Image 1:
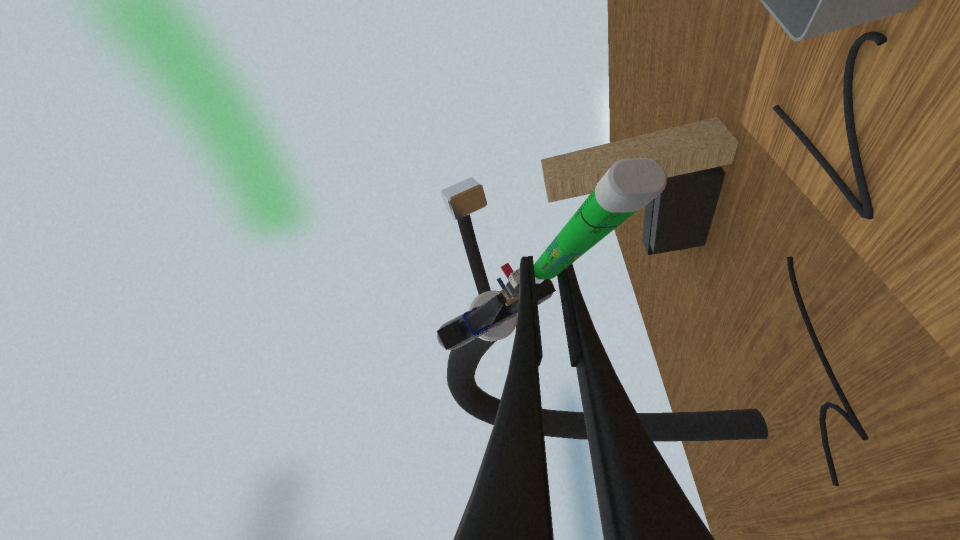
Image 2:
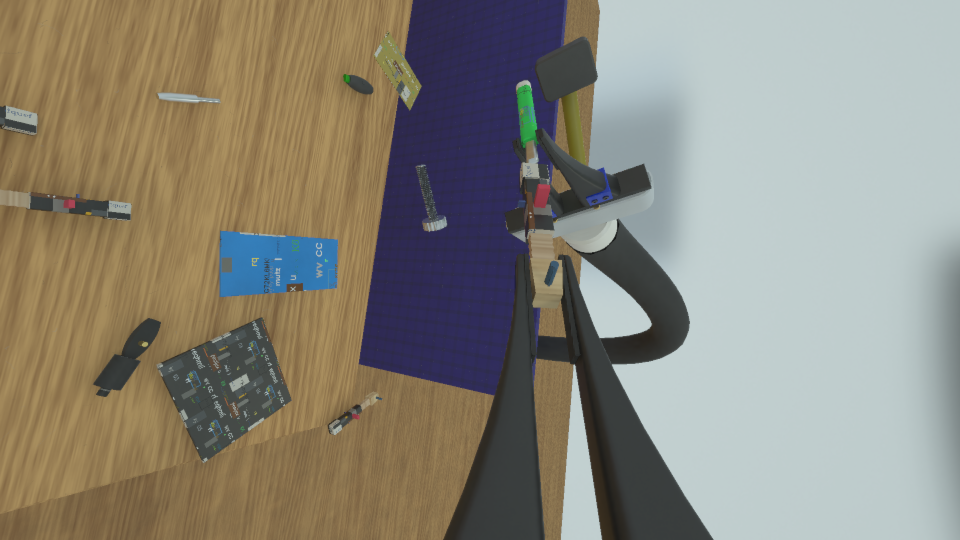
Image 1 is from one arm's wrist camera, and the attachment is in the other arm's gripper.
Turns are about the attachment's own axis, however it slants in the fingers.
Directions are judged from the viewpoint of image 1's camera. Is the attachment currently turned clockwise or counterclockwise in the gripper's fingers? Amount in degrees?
Counterclockwise, 3°

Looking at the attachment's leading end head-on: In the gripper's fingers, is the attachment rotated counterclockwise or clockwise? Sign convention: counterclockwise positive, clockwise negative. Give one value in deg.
3
